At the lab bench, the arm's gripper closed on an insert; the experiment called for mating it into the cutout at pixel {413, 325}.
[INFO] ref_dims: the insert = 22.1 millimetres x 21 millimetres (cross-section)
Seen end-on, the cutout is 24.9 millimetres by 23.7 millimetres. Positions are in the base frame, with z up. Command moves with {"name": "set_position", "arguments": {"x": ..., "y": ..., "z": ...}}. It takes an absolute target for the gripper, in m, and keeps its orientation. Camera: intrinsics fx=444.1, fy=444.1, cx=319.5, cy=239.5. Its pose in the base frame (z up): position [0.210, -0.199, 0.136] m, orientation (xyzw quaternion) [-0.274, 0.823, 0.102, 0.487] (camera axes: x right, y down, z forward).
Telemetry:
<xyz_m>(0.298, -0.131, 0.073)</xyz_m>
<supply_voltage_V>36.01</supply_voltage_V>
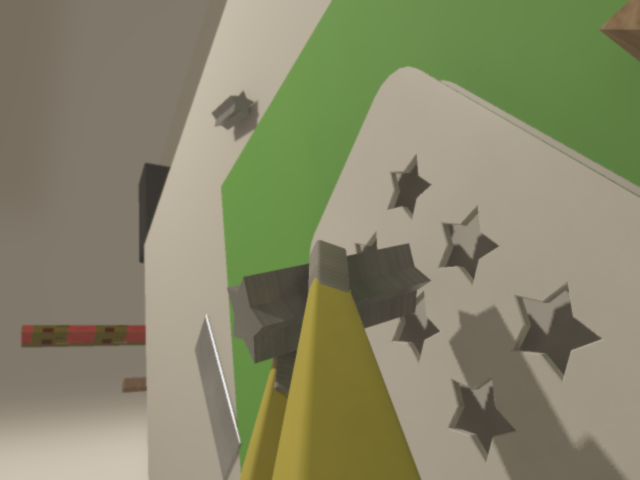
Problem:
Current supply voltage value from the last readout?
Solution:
36.01 V
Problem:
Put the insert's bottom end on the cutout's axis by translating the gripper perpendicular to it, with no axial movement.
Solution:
{"name": "set_position", "arguments": {"x": 0.300, "y": -0.109, "z": 0.073}}
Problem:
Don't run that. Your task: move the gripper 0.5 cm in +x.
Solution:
{"name": "set_position", "arguments": {"x": 0.303, "y": -0.131, "z": 0.073}}
